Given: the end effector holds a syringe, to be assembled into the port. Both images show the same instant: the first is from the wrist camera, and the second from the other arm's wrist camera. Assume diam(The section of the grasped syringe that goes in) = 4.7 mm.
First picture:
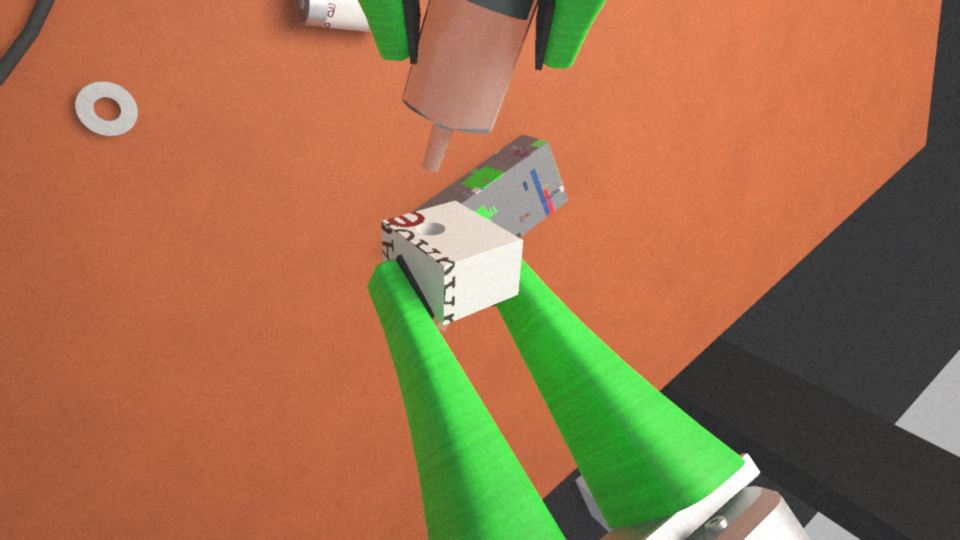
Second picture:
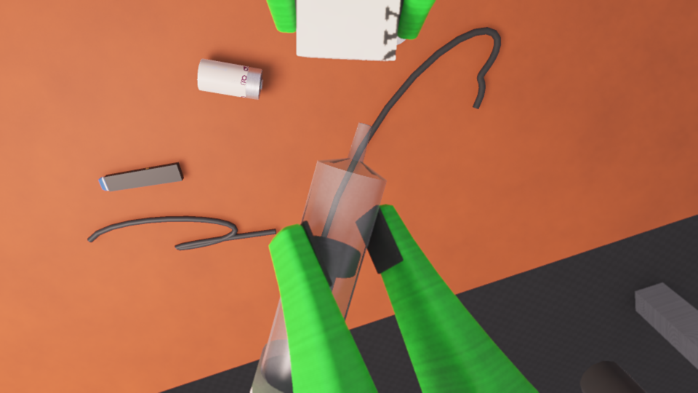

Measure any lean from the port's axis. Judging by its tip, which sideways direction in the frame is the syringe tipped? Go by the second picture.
Right
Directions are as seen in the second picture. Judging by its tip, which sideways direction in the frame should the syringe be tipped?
Left
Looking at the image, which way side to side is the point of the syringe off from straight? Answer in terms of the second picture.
Right
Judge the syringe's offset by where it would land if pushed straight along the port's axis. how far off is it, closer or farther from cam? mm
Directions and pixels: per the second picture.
closer, 3 mm
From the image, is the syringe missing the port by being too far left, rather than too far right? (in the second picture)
No
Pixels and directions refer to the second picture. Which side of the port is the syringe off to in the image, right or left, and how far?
Right, 2 mm
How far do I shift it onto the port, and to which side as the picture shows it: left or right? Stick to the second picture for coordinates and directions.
2 mm to the left
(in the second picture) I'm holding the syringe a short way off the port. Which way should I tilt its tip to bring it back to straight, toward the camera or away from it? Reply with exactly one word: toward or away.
toward
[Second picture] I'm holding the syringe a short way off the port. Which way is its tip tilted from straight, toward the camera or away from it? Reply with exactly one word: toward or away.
away
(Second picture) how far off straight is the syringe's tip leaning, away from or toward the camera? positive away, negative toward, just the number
+11°
